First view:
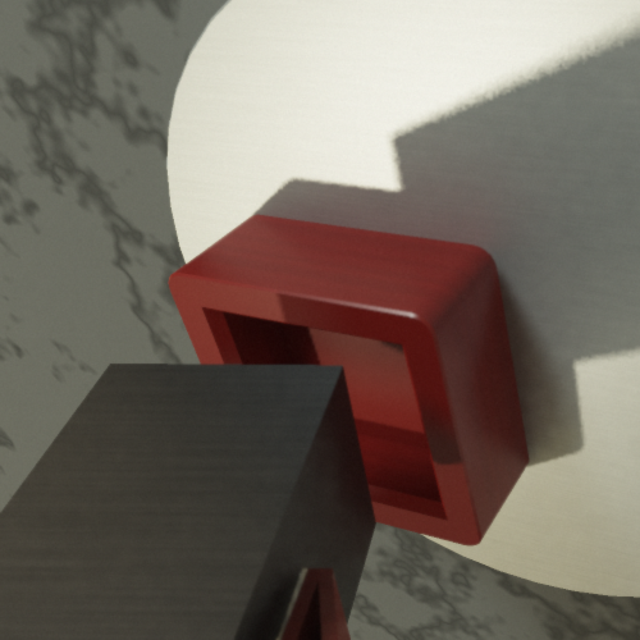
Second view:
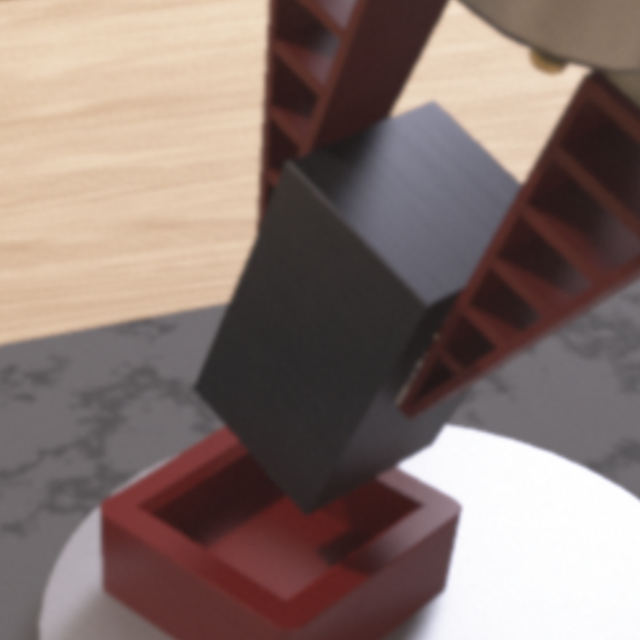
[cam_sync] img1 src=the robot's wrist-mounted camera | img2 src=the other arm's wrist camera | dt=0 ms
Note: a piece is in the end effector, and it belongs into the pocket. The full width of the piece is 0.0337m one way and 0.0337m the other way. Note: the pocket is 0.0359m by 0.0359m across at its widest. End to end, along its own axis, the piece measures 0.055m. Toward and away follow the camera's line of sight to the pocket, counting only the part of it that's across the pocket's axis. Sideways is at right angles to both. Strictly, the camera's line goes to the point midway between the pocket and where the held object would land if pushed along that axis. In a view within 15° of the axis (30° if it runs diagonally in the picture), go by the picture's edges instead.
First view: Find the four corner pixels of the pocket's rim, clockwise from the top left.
(214, 318), (395, 352), (436, 510), (273, 469)

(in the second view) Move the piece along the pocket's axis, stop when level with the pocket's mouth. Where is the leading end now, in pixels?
(305, 487)

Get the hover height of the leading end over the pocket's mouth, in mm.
16.5 mm

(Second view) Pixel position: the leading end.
(313, 418)

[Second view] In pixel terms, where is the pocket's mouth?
(279, 505)

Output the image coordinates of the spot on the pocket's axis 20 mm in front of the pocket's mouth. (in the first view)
(253, 499)

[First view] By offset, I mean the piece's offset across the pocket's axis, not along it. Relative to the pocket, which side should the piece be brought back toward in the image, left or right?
Right

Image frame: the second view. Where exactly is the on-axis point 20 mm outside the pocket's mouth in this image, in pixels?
(286, 421)

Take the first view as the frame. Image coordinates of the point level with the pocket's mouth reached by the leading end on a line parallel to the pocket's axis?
(316, 381)

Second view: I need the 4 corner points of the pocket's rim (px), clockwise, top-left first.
(149, 506), (272, 428), (411, 505), (286, 592)

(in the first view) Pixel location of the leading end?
(253, 447)

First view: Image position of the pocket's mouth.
(328, 416)

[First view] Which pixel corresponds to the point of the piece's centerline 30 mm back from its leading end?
(175, 612)

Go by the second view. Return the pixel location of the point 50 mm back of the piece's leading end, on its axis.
(418, 221)

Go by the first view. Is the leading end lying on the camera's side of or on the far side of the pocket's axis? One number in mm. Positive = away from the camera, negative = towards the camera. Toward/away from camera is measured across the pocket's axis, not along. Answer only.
-5.6

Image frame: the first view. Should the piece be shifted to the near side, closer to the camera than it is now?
No

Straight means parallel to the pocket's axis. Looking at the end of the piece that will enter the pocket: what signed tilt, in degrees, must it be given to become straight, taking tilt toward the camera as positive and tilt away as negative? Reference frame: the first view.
14°

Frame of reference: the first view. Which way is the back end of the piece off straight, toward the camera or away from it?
Toward the camera, by 14°.

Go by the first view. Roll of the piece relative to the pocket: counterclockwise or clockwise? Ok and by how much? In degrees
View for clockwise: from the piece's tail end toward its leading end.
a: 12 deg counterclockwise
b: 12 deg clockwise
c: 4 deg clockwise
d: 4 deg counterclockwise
c

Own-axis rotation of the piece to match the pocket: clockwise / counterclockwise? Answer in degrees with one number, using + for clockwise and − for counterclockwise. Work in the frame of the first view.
-4
